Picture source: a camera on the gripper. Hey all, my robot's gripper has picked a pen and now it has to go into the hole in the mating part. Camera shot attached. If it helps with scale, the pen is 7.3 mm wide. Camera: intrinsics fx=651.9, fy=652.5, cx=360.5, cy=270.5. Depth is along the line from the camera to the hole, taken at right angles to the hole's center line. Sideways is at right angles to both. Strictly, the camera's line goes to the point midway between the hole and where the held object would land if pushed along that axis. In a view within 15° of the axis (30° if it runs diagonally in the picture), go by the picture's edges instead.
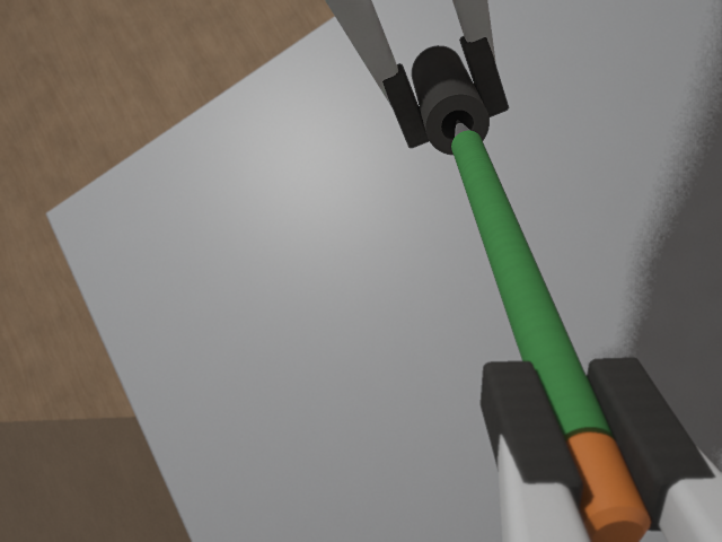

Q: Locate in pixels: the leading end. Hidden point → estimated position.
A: (457, 121)
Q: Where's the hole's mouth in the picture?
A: (457, 125)
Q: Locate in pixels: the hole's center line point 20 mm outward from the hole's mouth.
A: (470, 158)
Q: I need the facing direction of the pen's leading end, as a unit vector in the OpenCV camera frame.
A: [-0.02, -0.56, 0.83]
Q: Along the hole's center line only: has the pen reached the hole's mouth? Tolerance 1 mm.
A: Yes
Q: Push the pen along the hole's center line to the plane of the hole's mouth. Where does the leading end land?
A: (457, 120)
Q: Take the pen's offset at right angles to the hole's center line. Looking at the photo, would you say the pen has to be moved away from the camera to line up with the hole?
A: Yes
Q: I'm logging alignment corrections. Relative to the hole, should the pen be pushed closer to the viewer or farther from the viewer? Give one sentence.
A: It should be pushed farther from the viewer.
